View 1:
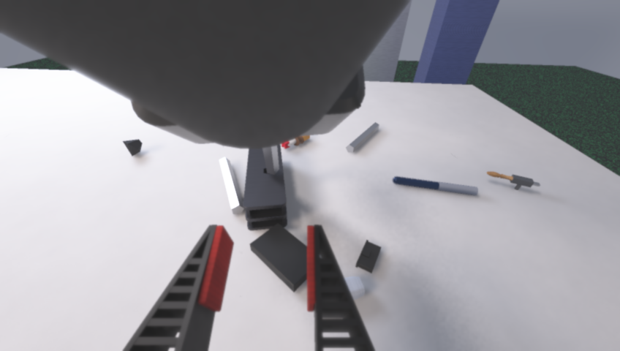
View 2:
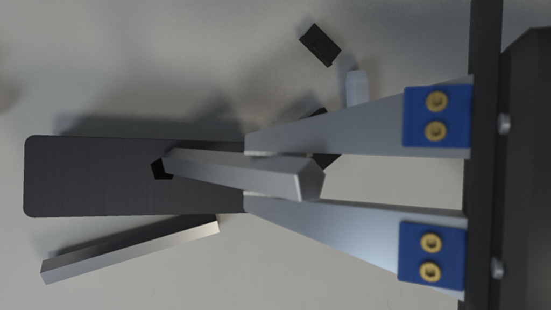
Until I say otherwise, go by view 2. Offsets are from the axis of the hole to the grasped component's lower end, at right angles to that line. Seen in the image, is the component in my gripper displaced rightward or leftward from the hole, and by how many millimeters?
Rightward, 5.1 mm
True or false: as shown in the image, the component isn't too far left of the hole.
True
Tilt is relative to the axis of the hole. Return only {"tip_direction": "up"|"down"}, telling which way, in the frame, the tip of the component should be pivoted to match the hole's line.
{"tip_direction": "down"}
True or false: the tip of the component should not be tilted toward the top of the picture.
True
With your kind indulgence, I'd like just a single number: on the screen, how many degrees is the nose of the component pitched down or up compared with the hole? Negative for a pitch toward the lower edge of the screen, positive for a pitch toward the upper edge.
+2°
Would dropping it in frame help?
Yes
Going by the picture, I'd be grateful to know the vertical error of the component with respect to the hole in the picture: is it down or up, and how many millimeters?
Up, 3.9 mm
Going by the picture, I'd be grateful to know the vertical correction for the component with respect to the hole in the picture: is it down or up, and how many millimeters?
Down, 3.9 mm
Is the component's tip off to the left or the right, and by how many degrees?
The left, 26°
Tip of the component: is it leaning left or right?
Left.
